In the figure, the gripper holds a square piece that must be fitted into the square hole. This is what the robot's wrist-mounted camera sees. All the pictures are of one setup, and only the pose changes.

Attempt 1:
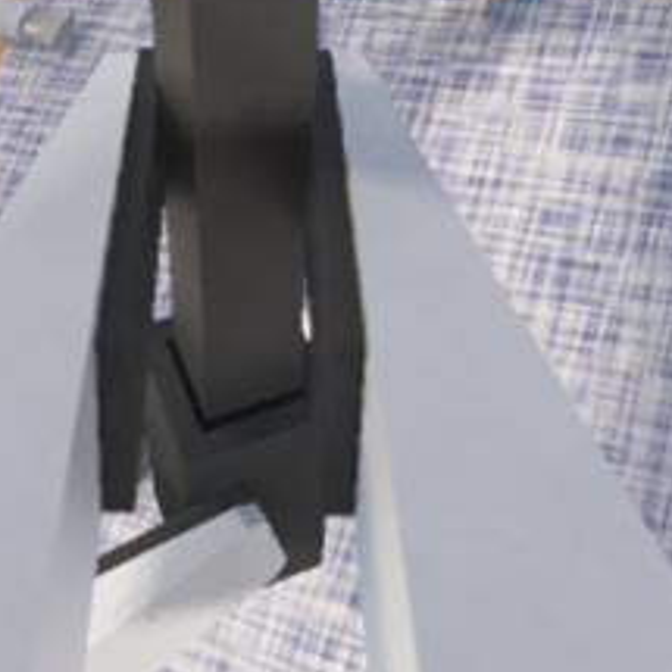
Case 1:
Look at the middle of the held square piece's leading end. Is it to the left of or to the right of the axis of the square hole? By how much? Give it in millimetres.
0 mm
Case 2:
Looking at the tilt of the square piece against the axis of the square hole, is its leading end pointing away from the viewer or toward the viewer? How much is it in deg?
0°
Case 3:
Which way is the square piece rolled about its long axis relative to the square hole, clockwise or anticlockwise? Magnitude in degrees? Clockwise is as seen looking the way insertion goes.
0°
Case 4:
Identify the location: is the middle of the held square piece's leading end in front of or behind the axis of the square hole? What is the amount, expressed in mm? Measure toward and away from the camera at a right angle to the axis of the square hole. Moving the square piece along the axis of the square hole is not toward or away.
0 mm
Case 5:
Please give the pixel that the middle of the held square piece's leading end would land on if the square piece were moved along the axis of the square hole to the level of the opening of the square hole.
(235, 366)
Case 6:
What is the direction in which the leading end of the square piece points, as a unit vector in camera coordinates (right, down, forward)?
[0.00, 0.69, 0.73]

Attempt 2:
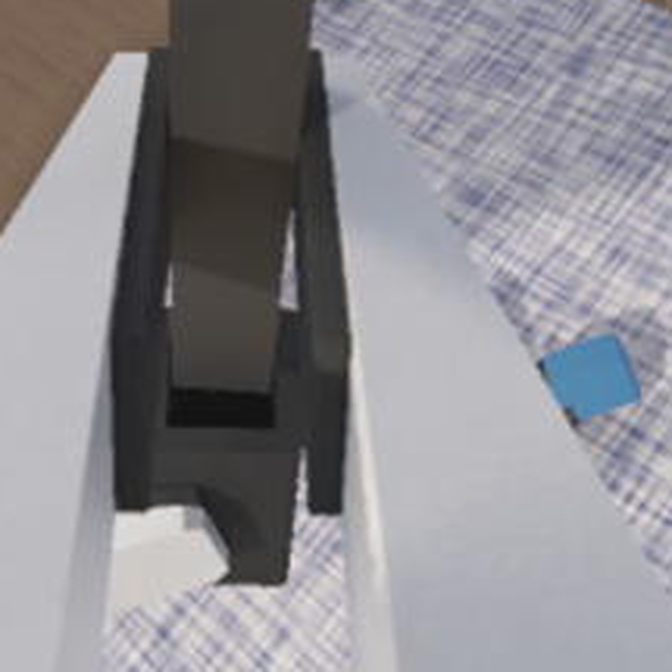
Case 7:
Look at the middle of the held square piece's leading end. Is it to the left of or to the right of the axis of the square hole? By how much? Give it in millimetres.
0 mm
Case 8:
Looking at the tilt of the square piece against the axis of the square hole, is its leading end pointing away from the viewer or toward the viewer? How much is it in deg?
Away, 2°
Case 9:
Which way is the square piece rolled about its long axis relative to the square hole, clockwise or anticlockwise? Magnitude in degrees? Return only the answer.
Clockwise, 2°
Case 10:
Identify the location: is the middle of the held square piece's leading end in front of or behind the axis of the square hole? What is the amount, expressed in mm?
Behind, 2 mm
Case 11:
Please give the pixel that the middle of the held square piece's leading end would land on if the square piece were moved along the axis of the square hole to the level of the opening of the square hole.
(223, 360)
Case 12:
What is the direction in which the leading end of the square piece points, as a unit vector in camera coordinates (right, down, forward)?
[-0.03, 0.63, 0.77]

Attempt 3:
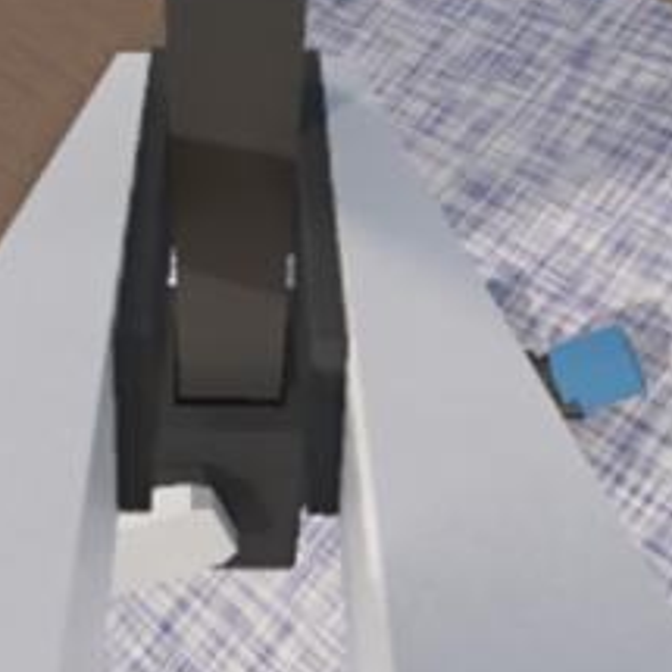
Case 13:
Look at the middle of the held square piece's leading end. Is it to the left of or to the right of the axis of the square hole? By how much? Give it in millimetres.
0 mm
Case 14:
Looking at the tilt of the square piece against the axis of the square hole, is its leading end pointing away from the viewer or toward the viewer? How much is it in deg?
0°
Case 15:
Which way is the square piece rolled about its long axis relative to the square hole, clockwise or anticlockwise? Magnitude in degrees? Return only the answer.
0°
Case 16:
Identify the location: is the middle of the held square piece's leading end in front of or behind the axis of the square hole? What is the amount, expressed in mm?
0 mm
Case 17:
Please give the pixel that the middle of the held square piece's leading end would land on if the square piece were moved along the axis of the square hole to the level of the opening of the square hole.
(230, 355)
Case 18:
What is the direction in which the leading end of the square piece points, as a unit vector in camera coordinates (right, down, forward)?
[-0.01, 0.66, 0.75]

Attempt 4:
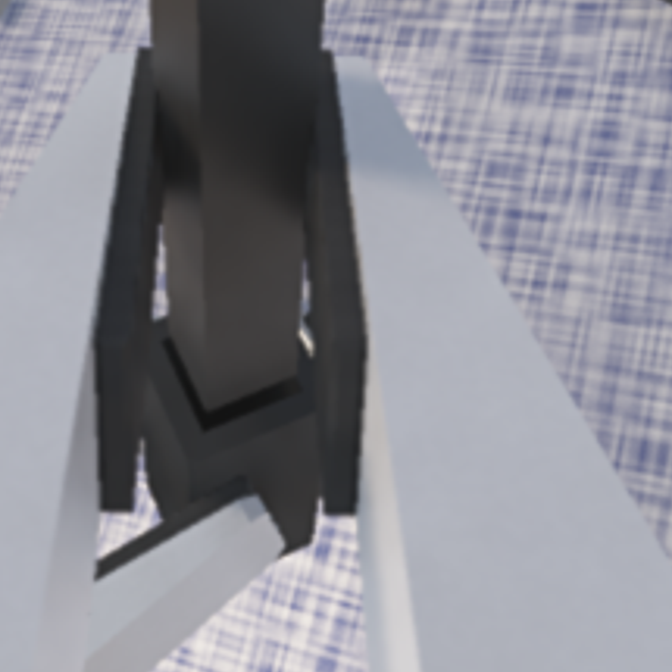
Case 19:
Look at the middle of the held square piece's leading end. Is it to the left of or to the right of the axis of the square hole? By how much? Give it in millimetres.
0 mm
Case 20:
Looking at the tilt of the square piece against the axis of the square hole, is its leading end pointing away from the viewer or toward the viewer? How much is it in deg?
0°
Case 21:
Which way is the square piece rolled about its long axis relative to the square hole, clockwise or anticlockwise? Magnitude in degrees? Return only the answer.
0°
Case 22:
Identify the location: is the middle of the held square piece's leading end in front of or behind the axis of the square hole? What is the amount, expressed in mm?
0 mm
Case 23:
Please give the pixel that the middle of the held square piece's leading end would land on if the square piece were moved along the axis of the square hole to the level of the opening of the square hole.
(231, 367)
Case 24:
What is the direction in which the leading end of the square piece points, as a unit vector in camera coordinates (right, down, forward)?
[-0.01, 0.66, 0.75]

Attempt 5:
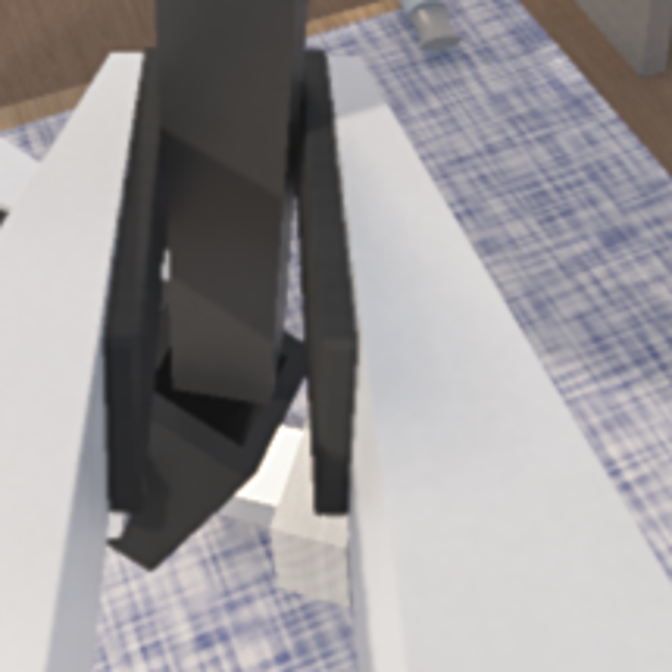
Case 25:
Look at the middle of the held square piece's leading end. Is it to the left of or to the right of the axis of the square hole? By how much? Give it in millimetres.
Right, 1 mm
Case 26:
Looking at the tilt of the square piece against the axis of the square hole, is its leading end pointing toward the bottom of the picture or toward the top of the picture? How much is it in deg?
Down, 6°
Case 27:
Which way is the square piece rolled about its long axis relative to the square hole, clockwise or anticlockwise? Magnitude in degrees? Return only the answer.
Anticlockwise, 16°
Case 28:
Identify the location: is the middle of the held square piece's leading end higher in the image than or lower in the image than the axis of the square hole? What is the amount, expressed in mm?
Higher, 1 mm
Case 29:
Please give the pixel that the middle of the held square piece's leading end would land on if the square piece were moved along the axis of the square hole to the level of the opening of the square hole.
(225, 360)
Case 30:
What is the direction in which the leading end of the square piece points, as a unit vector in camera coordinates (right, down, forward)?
[-0.01, 0.66, 0.75]

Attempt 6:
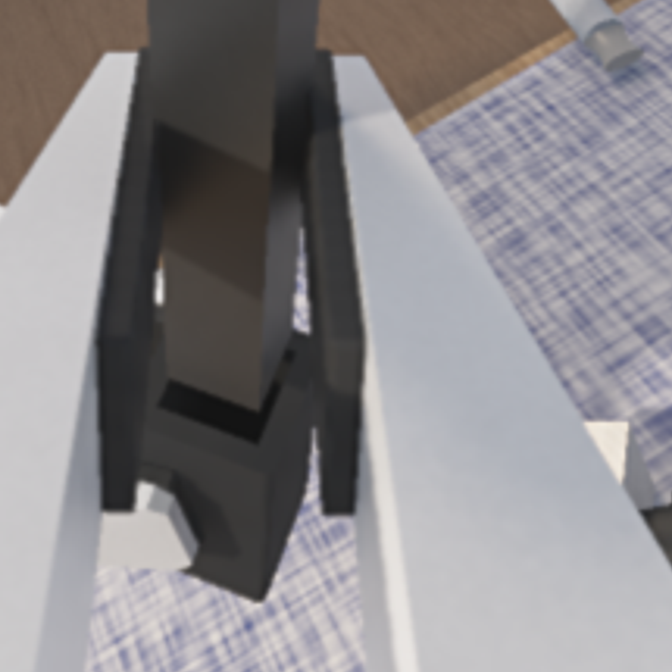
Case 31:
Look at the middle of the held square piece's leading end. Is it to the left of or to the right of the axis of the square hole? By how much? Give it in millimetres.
0 mm
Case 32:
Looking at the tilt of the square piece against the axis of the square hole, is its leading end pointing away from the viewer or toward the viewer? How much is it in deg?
0°
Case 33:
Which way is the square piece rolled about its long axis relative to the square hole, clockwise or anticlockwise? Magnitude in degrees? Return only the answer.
0°
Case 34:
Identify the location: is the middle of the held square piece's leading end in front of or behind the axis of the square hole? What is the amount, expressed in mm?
0 mm
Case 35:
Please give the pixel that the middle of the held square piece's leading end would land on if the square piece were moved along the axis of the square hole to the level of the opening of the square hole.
(230, 375)
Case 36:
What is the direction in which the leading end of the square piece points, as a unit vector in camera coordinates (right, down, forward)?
[-0.01, 0.66, 0.75]

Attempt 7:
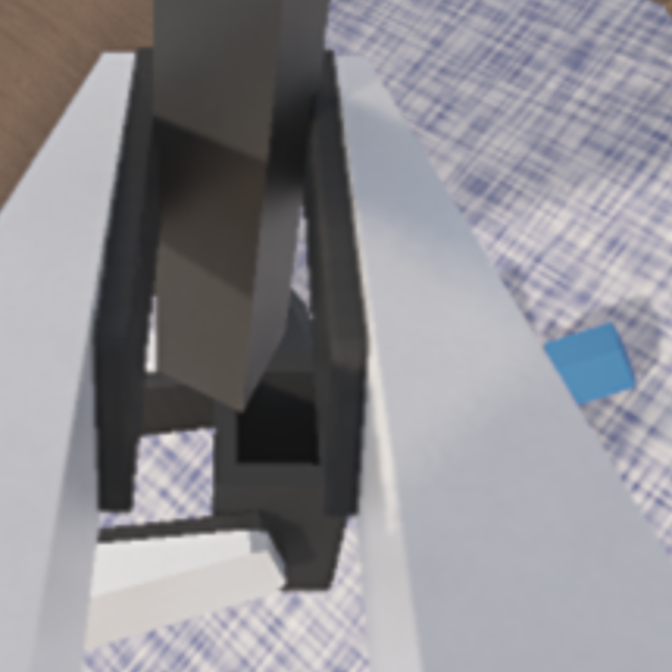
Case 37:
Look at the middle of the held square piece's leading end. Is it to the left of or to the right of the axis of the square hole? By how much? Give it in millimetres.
Left, 7 mm
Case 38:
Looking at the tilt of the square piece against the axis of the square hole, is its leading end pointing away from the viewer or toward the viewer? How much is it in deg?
Toward, 2°
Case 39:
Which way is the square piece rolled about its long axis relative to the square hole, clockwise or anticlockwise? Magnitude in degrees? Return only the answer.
Clockwise, 26°
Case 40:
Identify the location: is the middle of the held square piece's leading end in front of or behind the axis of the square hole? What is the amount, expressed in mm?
In front, 4 mm
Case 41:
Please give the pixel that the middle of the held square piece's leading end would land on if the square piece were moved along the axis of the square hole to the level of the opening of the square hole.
(217, 441)
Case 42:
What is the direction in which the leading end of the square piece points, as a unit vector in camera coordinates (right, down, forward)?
[-0.04, 0.65, 0.75]

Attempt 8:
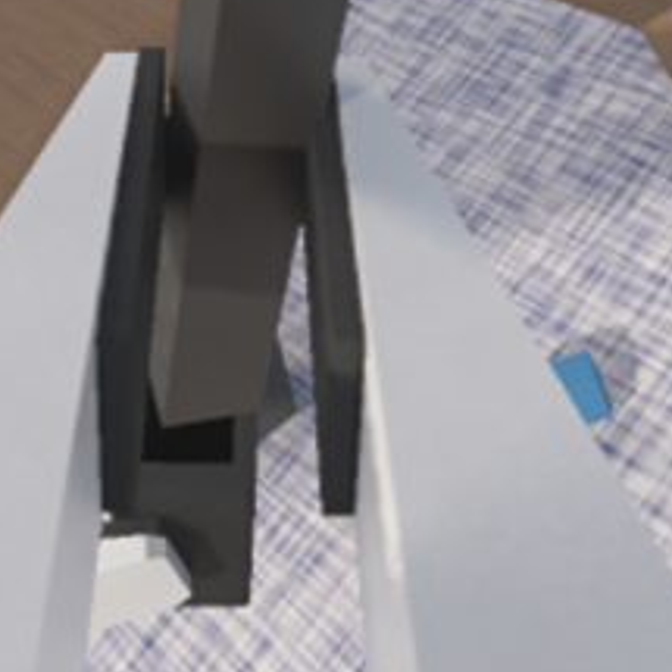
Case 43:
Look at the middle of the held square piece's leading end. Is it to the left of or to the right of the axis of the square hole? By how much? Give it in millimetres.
Right, 2 mm
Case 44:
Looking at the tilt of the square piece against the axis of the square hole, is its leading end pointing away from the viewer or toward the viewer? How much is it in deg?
Toward, 5°
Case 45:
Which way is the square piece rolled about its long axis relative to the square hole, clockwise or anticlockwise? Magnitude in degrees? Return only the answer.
Anticlockwise, 15°
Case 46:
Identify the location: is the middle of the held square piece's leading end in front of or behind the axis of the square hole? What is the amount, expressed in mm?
In front, 4 mm
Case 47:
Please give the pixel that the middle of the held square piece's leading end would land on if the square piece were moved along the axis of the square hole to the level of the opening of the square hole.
(201, 447)
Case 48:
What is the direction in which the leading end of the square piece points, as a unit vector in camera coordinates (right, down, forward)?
[-0.11, 0.73, 0.68]
